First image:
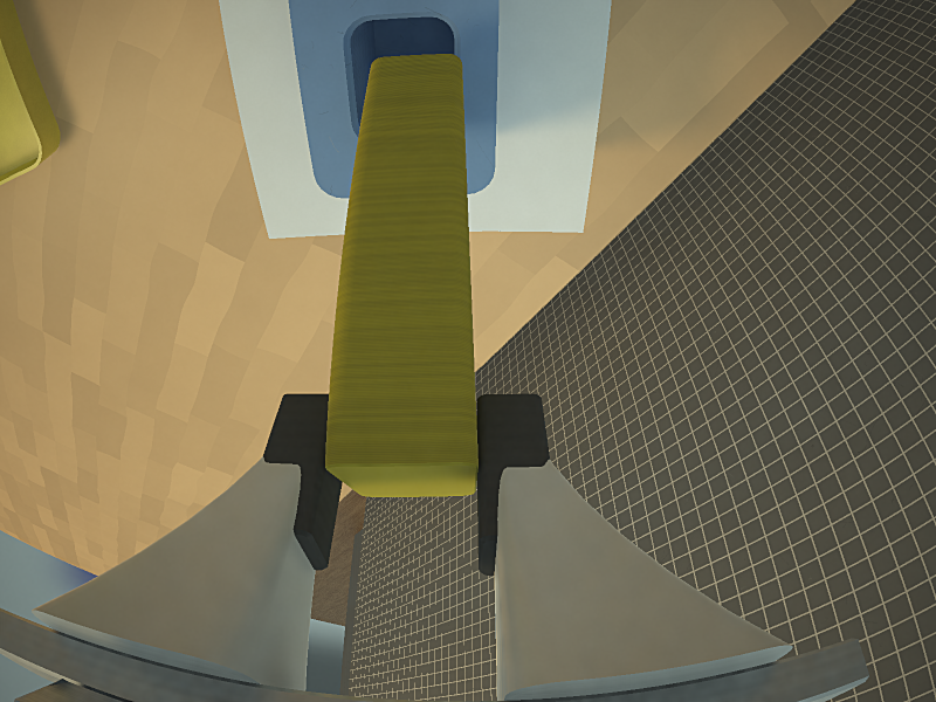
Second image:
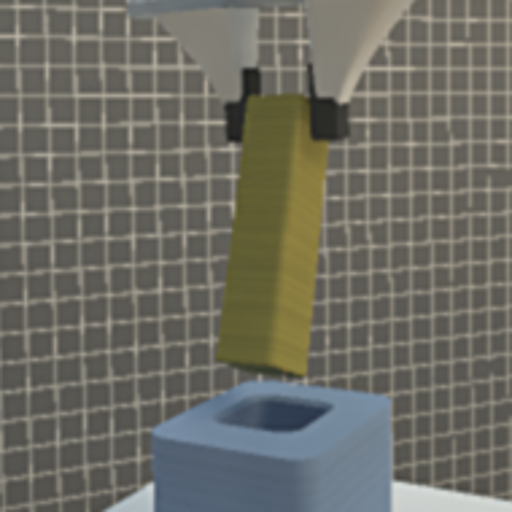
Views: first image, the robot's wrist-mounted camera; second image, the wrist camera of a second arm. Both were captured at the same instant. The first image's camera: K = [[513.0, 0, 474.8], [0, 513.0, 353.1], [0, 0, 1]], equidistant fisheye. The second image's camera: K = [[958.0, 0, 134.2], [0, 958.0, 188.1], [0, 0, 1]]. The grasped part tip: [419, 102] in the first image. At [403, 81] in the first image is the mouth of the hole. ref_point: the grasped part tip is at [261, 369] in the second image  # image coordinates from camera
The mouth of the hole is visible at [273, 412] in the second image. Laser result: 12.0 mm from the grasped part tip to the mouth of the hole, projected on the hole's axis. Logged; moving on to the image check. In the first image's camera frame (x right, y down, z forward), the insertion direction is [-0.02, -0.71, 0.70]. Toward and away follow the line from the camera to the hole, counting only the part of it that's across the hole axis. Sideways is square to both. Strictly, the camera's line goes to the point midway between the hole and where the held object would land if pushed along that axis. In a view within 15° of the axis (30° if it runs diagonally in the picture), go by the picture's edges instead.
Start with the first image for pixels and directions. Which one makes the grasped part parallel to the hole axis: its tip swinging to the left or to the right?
right

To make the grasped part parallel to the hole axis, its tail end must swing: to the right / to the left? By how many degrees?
left, 8°

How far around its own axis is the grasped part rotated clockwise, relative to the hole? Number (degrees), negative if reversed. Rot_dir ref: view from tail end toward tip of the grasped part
0

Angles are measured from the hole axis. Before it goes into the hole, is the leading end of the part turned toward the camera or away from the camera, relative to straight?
toward

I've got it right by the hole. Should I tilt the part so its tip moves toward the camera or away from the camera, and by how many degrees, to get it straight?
Tip away from the camera, 19°

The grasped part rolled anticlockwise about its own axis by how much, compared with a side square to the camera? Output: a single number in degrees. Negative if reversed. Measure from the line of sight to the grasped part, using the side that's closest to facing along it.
6
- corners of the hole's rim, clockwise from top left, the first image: [347, 23], [453, 17], [455, 139], [359, 142]
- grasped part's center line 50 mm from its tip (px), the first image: [411, 277]
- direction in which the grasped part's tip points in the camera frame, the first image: [-0.04, -0.91, 0.41]
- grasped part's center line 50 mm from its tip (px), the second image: [278, 214]
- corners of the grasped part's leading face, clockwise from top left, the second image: [211, 360], [273, 365], [308, 379], [250, 373]
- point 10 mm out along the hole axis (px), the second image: [273, 379]
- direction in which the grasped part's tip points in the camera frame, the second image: [-0.15, 0.95, -0.26]
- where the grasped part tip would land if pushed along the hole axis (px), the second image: [261, 408]
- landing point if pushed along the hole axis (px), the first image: [423, 88]
